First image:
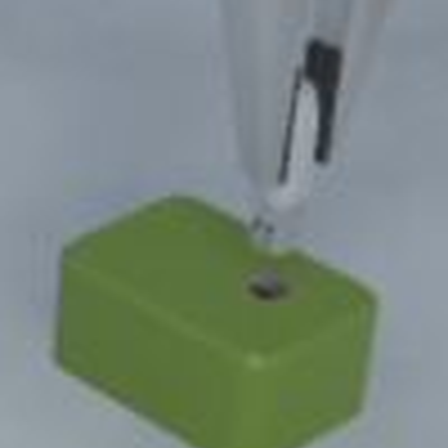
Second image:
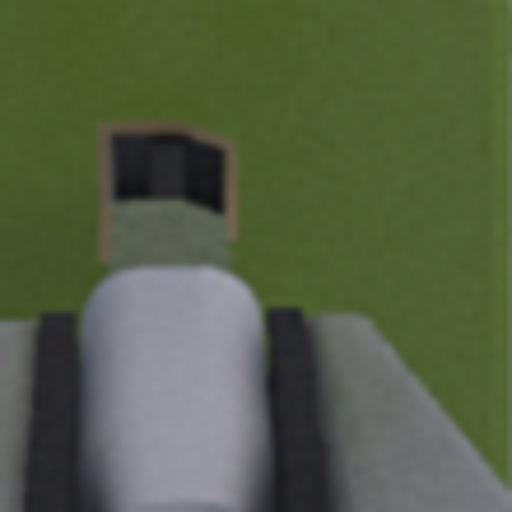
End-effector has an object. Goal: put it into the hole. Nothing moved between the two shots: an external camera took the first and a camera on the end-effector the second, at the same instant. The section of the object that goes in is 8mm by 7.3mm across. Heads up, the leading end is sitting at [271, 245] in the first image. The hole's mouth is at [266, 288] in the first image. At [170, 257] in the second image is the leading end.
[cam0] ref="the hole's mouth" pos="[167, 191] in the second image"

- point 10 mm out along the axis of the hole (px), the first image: [272, 246]
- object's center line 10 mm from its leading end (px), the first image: [277, 202]
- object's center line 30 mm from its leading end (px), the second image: [175, 505]
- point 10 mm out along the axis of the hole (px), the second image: [169, 255]
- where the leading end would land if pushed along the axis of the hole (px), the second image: [169, 191]
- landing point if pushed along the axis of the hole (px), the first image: [266, 288]
